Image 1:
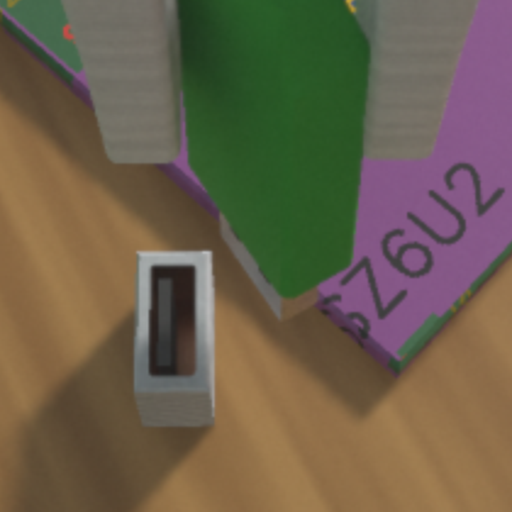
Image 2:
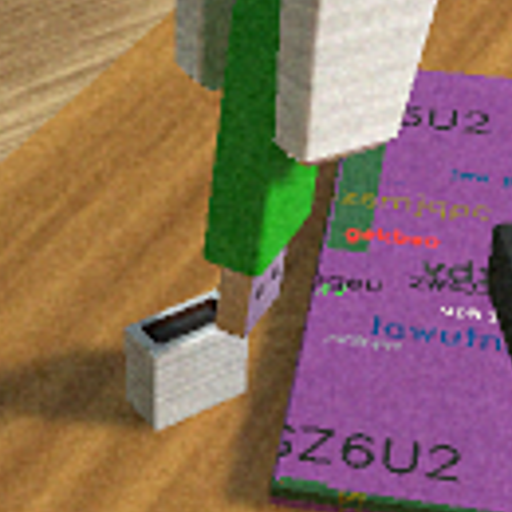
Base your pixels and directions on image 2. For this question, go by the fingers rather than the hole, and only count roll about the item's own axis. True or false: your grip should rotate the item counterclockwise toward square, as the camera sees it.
False
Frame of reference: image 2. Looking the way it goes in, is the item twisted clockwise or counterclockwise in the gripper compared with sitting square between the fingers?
It's twisted counterclockwise in the gripper.
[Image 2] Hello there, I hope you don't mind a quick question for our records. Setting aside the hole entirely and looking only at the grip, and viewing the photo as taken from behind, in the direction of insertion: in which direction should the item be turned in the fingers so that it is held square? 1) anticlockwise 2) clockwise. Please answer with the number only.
2
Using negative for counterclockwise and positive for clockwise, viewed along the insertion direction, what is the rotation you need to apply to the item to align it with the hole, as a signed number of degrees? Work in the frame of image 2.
+31°
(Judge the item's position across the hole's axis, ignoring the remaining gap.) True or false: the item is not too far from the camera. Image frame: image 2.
True
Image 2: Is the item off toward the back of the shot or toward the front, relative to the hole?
Toward the front
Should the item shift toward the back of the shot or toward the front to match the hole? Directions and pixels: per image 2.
Toward the back
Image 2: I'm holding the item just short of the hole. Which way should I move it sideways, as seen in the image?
Left.
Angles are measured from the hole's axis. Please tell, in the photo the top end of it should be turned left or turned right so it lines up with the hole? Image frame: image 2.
left
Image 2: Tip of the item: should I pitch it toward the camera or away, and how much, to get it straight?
Away, 3°
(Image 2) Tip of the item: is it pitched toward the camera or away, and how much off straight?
Toward, 3°
